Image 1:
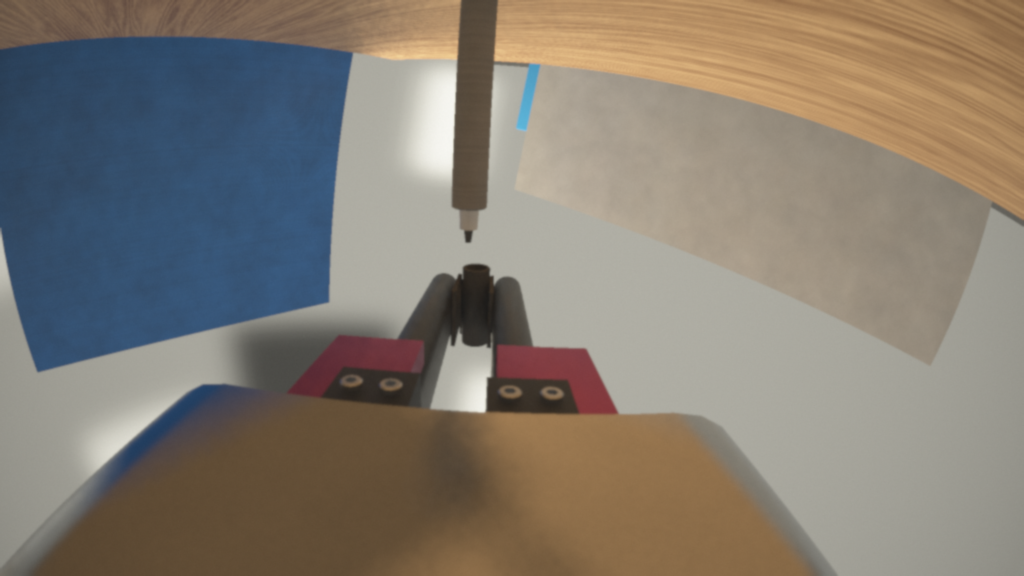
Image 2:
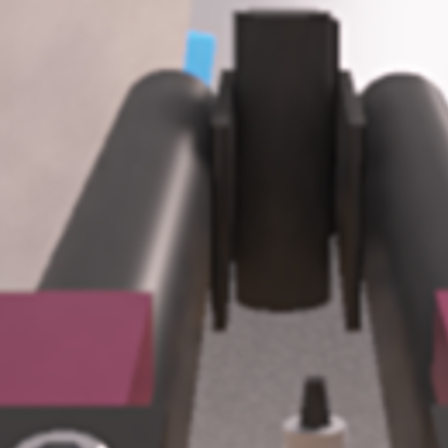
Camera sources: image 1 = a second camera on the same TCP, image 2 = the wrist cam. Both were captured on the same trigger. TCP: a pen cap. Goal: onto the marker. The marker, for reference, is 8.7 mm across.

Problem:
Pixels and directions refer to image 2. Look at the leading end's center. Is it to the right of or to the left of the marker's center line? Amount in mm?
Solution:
left, 4 mm
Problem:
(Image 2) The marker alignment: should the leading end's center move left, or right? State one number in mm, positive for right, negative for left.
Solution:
4
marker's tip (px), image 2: (315, 378)
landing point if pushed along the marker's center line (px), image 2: (283, 383)
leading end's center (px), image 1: (476, 267)
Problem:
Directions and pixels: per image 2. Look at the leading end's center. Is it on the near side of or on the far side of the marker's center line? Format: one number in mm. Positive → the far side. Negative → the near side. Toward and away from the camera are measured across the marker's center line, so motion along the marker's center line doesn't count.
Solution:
-2
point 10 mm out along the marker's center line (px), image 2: (314, 301)
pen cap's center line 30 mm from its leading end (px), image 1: (474, 329)
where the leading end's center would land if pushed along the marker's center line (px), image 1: (477, 243)
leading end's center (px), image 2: (283, 300)
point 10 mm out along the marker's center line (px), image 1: (467, 264)
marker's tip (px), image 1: (468, 242)
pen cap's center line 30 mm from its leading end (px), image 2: (282, 61)
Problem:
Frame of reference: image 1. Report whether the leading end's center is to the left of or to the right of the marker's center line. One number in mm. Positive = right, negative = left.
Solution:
4
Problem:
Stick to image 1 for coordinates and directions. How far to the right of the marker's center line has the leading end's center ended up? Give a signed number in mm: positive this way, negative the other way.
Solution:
4
